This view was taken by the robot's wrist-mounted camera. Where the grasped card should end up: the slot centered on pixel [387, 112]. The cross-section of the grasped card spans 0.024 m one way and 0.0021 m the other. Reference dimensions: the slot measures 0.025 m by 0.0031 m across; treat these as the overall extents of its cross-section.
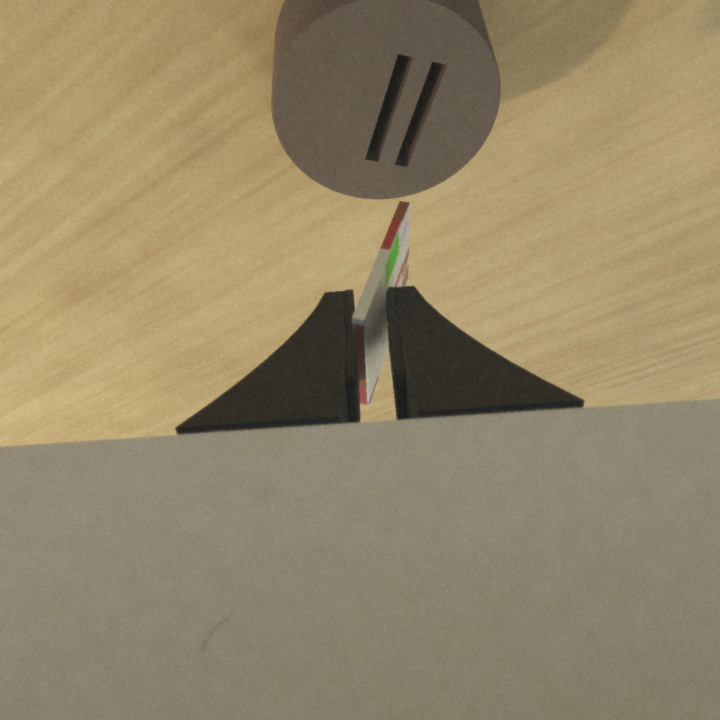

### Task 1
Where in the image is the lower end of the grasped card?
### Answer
(404, 249)
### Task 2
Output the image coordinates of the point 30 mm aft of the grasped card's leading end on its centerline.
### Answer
(364, 356)
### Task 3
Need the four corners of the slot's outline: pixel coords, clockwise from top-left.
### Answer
(398, 53), (413, 57), (378, 161), (364, 159)
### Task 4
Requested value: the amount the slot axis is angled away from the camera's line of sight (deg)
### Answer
35°
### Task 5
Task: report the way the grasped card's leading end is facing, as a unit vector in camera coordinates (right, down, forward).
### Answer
[0.28, -0.75, 0.60]
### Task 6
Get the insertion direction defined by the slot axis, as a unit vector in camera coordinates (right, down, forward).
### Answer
[-0.05, -0.84, 0.53]
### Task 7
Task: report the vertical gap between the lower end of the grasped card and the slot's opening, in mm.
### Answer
24 mm
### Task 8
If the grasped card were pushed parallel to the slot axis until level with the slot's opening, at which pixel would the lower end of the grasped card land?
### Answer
(395, 171)
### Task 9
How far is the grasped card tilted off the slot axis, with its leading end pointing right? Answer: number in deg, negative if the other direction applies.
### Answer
+18
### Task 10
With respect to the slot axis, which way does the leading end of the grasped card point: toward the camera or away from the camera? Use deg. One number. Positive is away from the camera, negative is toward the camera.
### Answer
+9
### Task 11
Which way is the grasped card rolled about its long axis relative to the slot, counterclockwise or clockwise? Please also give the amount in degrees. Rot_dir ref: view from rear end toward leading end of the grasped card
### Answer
counterclockwise, 18°
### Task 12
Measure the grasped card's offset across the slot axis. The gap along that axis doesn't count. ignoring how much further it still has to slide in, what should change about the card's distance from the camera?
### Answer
make it closer
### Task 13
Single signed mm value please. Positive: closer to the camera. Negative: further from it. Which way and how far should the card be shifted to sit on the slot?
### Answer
16
